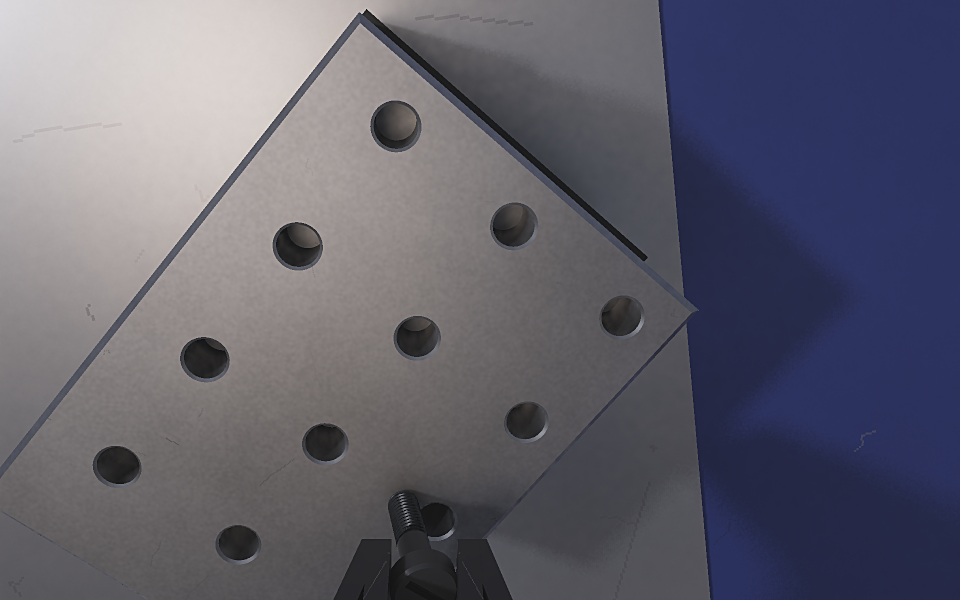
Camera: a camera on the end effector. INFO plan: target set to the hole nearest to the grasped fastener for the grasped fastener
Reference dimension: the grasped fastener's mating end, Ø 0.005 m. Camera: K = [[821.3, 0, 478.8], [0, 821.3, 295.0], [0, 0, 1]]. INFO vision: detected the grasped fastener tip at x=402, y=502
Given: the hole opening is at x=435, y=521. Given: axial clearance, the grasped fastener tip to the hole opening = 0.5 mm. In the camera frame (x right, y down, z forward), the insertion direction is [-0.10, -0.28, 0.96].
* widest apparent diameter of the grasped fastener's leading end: 30 px
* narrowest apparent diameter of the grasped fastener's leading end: 25 px
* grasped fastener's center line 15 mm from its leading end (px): x=417, y=561
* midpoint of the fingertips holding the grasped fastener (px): x=424, y=567
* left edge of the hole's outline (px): x=416, y=523
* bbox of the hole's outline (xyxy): [416, 504, 454, 538]
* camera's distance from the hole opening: 13.9 cm
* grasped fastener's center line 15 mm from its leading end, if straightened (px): x=403, y=557
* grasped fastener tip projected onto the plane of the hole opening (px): x=402, y=501
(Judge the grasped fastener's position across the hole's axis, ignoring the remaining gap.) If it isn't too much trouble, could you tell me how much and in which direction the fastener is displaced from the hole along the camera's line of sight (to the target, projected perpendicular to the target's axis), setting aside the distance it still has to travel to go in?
4.2 mm toward the camera
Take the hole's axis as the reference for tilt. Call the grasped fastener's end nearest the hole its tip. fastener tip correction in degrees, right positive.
8
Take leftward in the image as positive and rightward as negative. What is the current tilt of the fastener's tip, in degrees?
8°
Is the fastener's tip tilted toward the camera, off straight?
Yes.
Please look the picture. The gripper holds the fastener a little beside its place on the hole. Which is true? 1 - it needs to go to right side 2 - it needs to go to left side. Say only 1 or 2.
1
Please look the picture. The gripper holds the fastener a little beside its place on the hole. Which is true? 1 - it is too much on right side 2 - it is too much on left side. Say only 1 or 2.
2
